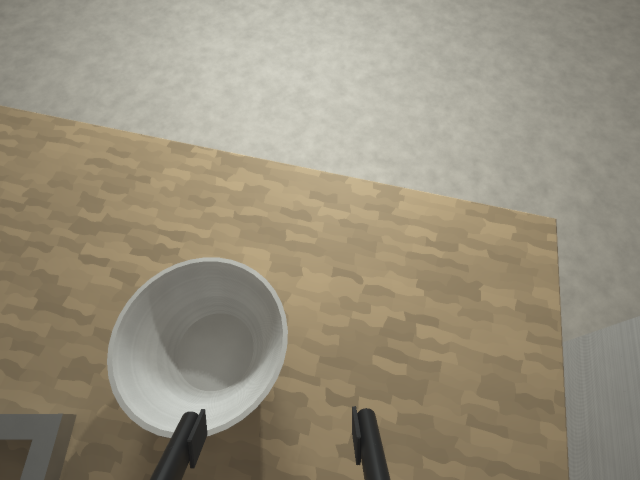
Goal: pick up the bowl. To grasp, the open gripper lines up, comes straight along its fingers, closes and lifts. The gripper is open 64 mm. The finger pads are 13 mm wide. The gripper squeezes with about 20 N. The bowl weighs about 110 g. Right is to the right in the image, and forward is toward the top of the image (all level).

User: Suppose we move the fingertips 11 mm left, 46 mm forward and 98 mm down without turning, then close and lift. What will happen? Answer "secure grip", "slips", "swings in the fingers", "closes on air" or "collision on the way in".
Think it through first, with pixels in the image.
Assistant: Open fingertips: (237, 353) and (324, 351)
Their height above the table: 38 mm
Way in: clear.
The fingers overlap it by 22 mm from their tips.
Width at the pads: 13 mm
Once gripped, the pads press on it about 20° from head-on.
Weight: about 110 g
Center of mass: (209, 346)
That's more twist than the pads can resist.
Answer: swings in the fingers

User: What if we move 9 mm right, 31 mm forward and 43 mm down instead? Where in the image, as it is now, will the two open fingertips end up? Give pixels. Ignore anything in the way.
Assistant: (248, 363) and (358, 361)

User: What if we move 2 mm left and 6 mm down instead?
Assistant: (207, 421) and (347, 418)

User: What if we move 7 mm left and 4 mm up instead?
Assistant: (187, 421) and (336, 418)
